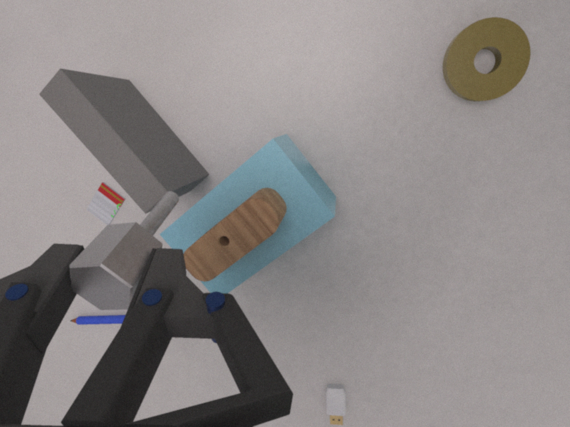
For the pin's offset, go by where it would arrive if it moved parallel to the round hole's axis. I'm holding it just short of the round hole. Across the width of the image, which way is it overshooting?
To the right.

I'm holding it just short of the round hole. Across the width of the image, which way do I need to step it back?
To the left.

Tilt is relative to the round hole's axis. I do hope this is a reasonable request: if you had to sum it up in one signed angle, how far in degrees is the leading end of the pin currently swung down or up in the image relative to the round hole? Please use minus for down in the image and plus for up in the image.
+20°

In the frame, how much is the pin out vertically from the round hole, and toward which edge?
42 mm, toward the top edge
